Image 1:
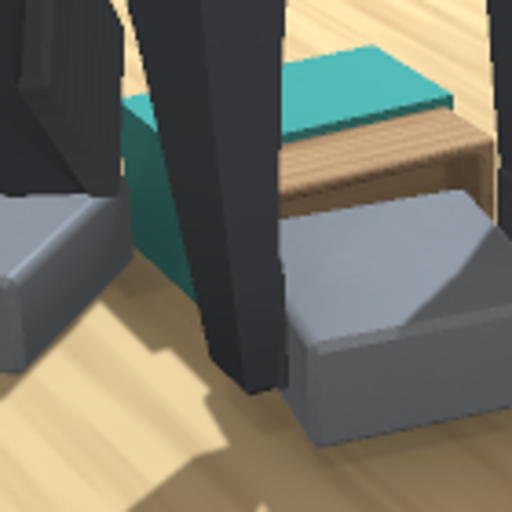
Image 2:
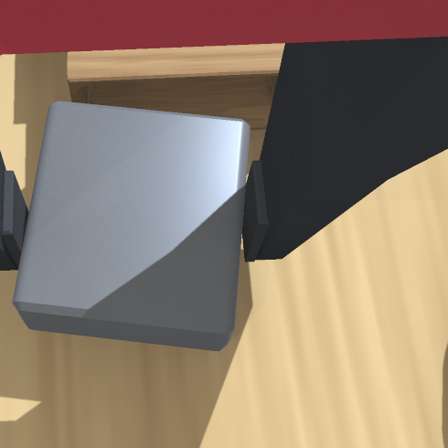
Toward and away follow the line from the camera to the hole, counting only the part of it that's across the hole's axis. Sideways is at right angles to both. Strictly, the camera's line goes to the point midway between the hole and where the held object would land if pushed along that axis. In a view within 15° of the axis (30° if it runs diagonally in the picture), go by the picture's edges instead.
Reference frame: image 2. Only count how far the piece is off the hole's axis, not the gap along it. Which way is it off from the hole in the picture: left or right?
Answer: Left

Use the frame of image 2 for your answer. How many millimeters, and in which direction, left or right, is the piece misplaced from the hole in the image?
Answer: 6.7 mm, left

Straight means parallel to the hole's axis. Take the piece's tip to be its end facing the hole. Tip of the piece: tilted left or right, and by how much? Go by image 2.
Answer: Right by 9°

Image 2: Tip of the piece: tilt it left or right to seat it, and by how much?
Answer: Left by 9°

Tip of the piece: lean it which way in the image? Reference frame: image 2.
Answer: Left

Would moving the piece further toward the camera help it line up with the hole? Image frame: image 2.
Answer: No
